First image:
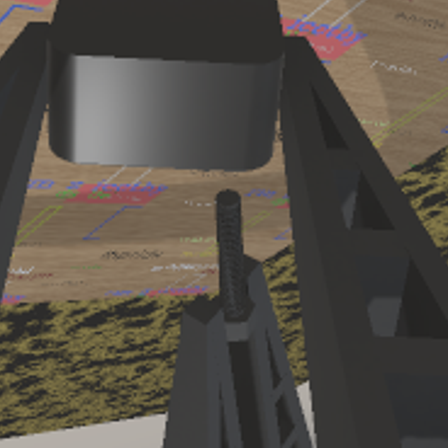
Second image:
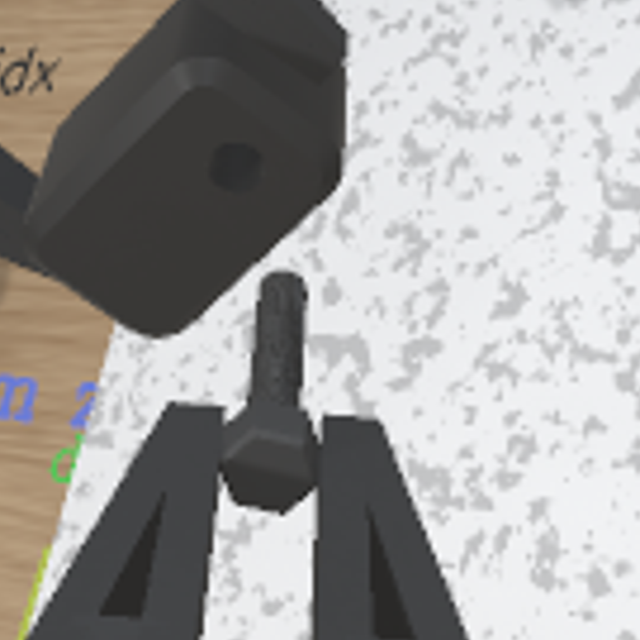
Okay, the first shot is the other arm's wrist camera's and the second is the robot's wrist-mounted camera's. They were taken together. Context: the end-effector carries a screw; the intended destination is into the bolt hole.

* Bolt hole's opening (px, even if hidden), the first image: [217, 127]
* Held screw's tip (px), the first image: [227, 197]
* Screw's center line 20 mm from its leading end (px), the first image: [232, 304]
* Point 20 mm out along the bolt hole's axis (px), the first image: [208, 238]
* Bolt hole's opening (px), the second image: [236, 167]
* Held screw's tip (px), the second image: [283, 289]
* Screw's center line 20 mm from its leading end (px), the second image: [271, 436]
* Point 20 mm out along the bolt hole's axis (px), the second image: [215, 308]
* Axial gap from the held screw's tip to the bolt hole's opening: 16 mm
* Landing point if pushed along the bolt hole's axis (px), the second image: [293, 176]
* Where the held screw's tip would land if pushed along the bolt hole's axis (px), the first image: [236, 108]

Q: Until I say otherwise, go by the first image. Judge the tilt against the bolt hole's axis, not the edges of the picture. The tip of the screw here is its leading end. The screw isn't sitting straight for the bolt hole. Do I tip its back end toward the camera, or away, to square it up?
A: Away

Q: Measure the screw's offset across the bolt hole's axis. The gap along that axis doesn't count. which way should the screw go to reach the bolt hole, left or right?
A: left

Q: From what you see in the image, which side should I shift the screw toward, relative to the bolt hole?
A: The left

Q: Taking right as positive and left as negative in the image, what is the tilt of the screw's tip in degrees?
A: -7°

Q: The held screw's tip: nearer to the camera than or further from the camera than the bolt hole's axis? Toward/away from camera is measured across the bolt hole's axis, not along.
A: Further
